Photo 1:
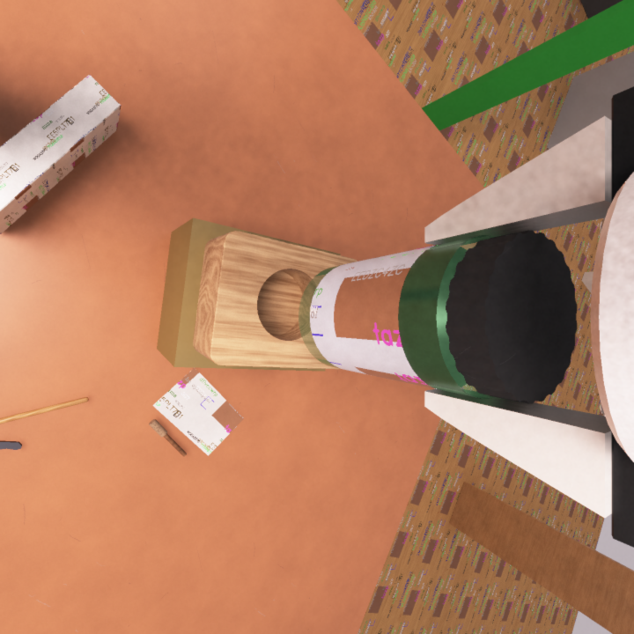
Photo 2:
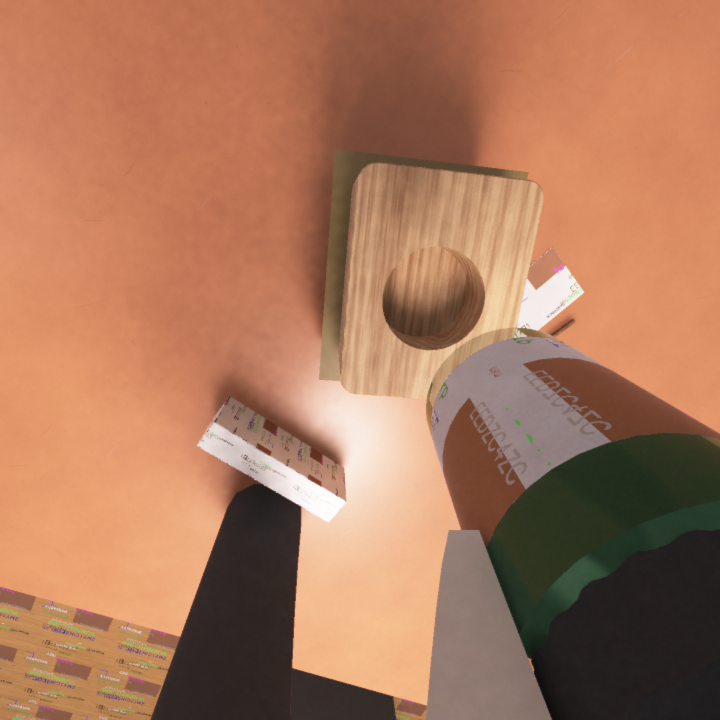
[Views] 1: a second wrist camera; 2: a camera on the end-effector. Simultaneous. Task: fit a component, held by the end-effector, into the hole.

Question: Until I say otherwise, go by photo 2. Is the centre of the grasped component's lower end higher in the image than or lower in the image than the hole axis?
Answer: Lower

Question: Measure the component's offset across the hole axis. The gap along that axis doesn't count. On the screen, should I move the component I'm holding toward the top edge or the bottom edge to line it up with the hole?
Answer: top

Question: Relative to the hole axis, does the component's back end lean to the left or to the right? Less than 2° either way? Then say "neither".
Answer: Left

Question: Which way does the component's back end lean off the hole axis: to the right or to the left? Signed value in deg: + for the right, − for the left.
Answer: -5

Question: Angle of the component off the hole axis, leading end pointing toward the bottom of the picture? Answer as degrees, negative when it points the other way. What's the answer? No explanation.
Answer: 0

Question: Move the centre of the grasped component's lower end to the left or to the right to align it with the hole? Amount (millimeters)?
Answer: Left, 2 mm

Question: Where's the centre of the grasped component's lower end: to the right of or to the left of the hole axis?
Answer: Right
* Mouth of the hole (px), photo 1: [290, 304]
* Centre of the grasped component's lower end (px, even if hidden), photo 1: [340, 317]
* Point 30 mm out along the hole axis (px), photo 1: [310, 307]
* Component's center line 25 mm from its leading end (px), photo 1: [372, 317]
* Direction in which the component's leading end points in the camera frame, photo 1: [-0.52, 0.00, 0.85]
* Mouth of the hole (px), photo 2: [433, 300]
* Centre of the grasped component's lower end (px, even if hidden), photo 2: [504, 403]
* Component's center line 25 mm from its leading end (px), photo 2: [534, 441]
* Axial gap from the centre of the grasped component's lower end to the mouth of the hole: 92 mm
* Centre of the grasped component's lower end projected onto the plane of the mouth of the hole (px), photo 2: [435, 334]
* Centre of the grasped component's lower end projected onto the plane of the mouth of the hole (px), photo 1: [268, 307]
